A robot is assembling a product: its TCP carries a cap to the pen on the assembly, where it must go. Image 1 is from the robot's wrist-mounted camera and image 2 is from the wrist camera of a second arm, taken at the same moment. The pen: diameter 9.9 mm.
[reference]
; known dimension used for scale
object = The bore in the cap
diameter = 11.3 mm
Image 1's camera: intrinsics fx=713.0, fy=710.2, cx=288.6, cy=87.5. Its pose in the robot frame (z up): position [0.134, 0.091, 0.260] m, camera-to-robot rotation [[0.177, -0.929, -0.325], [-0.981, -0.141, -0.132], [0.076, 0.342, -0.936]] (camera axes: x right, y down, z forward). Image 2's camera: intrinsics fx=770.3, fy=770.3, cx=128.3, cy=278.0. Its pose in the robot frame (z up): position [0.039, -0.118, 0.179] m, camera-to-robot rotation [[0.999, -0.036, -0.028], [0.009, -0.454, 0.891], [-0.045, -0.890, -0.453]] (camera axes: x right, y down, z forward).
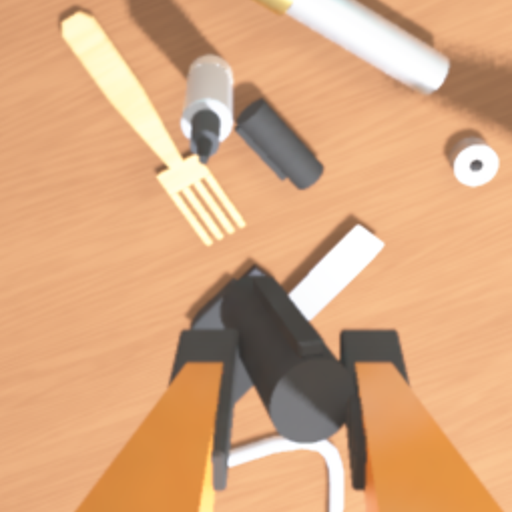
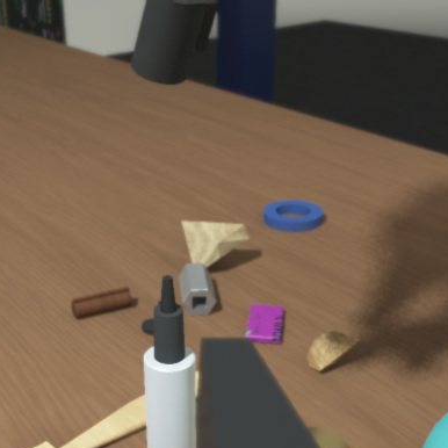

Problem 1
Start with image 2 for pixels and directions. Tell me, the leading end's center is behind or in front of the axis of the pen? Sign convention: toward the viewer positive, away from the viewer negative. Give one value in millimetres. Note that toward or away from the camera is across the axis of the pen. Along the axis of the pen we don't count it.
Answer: 13
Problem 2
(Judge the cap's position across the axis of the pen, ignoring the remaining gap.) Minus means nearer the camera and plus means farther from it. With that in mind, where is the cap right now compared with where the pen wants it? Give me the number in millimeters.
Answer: -13 mm
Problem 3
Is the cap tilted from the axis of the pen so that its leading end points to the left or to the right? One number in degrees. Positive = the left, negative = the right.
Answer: 15.9
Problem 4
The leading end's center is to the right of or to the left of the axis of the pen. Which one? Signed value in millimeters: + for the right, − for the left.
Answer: -1
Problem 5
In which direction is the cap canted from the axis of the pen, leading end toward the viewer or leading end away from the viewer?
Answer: Away
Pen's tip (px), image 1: [203, 160]
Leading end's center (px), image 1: [252, 307]
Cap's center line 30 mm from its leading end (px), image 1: [298, 378]
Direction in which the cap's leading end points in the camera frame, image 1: [-0.30, -0.10, 0.95]
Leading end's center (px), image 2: [158, 71]
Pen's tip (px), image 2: [167, 277]
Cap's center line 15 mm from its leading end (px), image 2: [174, 12]
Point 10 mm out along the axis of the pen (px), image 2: [166, 246]
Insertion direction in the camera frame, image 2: [0.05, 0.89, 0.45]
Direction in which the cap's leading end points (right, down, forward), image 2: [-0.23, 0.77, 0.60]
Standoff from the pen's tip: 63 mm
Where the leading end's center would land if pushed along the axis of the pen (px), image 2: [164, 298]
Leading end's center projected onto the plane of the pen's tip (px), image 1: [246, 169]
